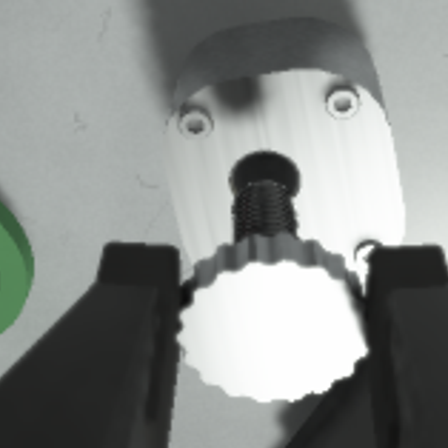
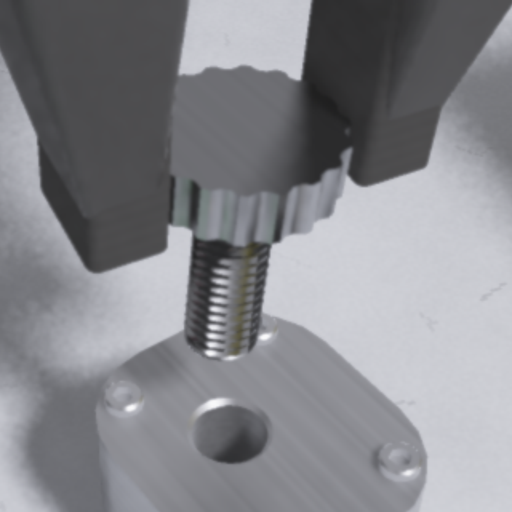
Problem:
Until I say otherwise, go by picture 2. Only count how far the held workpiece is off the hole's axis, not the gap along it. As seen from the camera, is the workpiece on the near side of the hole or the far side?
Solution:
far

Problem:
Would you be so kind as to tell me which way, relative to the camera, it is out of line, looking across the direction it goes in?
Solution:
Away from the camera

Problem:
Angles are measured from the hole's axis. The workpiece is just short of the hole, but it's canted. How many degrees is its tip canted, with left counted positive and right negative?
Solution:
+3.4°

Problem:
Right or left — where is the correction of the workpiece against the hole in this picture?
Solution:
Right
